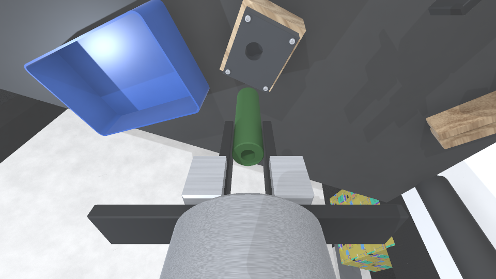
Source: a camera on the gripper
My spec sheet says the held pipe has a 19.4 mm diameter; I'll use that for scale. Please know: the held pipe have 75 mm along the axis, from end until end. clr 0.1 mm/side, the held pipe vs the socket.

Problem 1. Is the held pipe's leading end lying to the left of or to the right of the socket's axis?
Right
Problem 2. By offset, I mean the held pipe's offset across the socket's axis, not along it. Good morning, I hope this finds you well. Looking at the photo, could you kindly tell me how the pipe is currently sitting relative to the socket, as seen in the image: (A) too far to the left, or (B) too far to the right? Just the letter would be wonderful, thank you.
B
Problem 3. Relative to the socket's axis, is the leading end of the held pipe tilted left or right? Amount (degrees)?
Left, 5.1°
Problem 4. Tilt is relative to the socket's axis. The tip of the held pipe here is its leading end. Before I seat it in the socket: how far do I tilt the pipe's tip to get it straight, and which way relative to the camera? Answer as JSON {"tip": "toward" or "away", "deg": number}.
{"tip": "toward", "deg": 7.9}
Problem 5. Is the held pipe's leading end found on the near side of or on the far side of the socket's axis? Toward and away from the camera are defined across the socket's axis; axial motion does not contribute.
Far side
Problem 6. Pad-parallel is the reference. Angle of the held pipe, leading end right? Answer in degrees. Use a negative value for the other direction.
0.0
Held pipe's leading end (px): (248, 97)
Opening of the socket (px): (253, 51)
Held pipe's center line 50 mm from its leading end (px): (248, 130)
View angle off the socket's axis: 22.2°
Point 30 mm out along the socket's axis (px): (250, 63)
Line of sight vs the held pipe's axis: 26.7°
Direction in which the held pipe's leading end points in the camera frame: [0.00, -0.62, 0.78]
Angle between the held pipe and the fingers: 0.0°
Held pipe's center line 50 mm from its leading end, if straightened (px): (239, 136)
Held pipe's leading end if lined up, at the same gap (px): (246, 84)
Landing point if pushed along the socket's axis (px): (255, 63)
